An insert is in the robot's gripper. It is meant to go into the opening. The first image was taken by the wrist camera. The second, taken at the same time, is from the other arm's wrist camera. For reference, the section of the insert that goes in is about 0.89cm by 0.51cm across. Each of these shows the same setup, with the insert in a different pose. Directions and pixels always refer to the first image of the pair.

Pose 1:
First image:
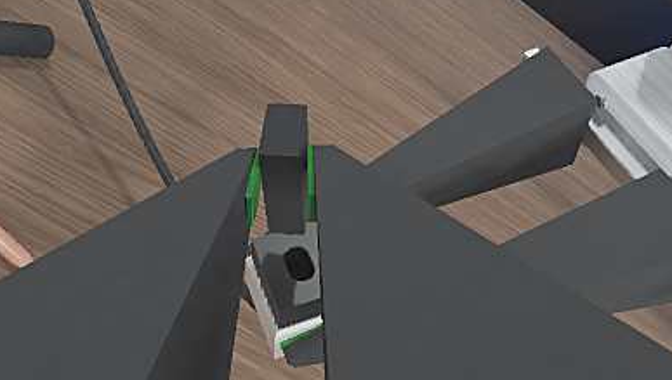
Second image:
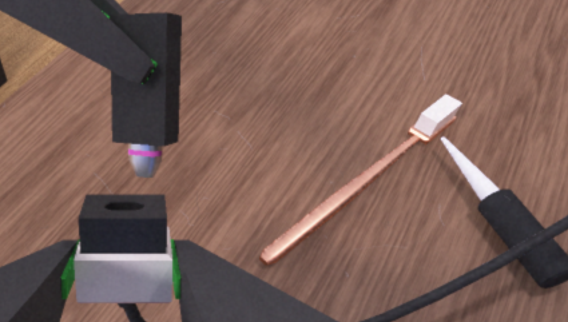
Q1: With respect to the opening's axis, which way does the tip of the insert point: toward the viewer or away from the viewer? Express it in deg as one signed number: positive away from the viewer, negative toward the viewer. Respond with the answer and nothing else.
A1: 2

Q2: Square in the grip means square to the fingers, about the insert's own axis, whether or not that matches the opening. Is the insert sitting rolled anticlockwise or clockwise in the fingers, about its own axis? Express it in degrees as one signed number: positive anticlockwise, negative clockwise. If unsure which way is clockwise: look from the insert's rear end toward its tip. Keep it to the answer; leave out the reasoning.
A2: -7

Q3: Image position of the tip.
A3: (291, 228)

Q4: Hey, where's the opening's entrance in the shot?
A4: (298, 263)

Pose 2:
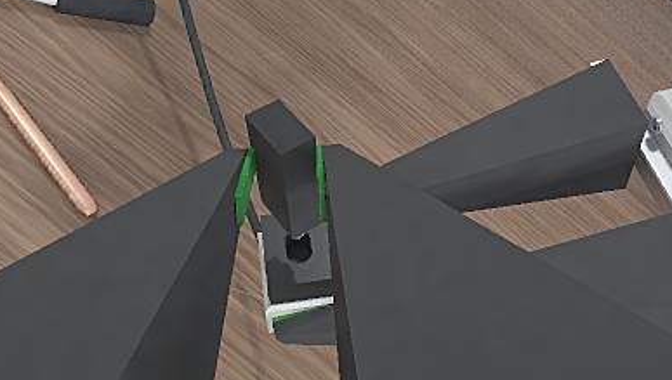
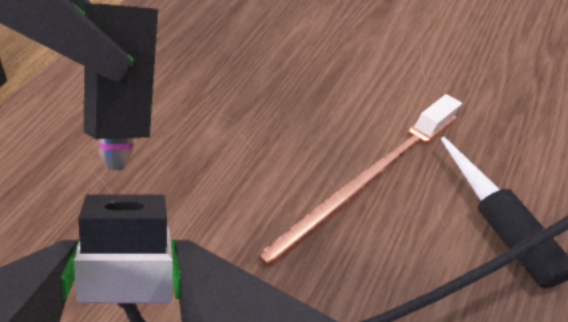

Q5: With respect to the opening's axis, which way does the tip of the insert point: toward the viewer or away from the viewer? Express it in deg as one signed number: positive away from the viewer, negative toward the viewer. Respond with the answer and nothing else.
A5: -3

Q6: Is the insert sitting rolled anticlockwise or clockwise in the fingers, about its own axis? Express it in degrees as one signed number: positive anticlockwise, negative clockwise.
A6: 32

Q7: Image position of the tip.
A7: (294, 232)

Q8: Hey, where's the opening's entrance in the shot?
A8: (298, 245)

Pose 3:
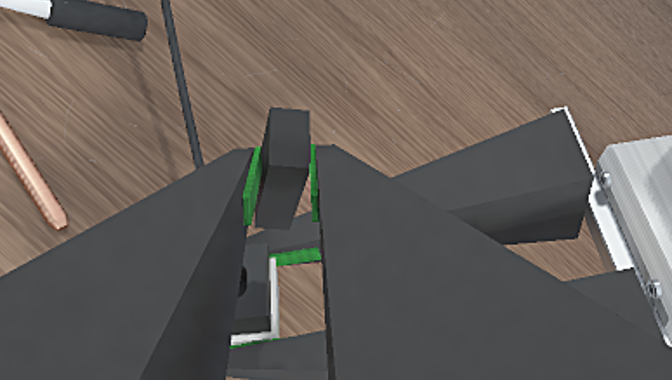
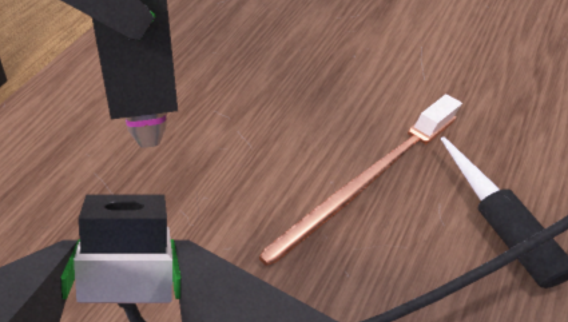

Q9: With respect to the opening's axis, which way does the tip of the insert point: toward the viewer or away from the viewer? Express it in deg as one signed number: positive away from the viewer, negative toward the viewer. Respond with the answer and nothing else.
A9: 10

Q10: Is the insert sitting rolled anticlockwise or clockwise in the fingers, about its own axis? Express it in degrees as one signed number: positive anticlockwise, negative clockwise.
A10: -1

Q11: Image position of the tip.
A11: (267, 218)

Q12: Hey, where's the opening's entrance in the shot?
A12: (234, 280)

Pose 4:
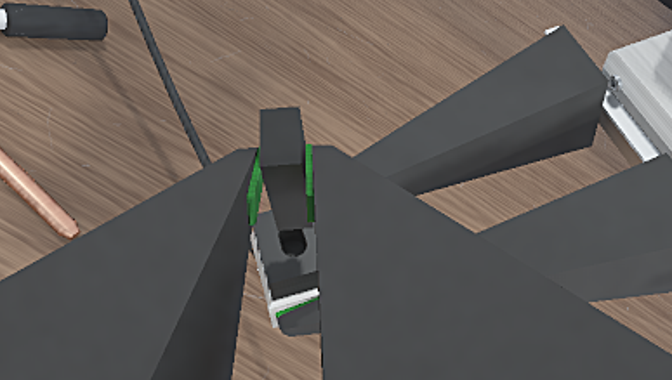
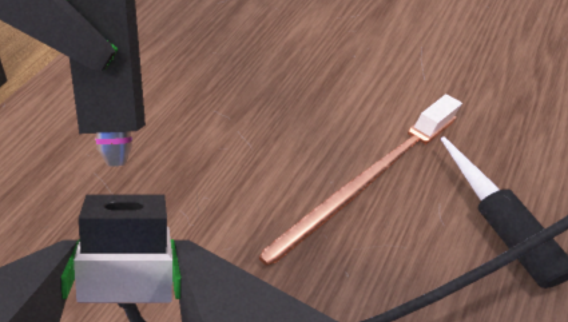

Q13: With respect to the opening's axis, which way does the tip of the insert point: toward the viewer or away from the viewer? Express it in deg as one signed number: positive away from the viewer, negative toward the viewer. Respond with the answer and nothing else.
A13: 5

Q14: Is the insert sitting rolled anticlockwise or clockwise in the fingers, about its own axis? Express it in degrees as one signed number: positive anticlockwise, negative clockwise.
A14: 0

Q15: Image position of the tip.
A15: (298, 218)

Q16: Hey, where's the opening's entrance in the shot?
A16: (292, 239)
